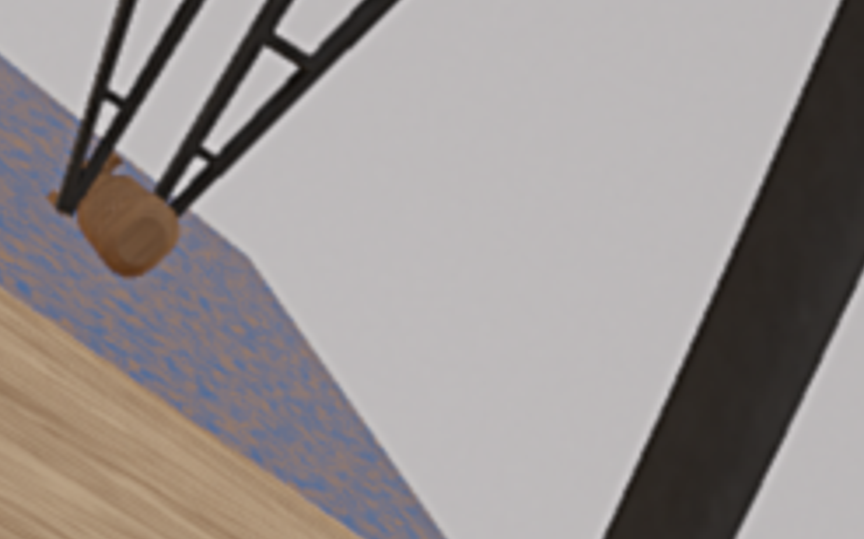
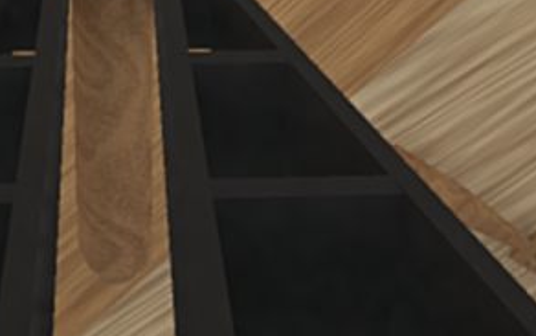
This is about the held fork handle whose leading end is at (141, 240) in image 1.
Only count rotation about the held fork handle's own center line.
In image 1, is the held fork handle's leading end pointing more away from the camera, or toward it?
Toward
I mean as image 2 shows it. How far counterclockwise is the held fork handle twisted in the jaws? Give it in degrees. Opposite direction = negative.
+17
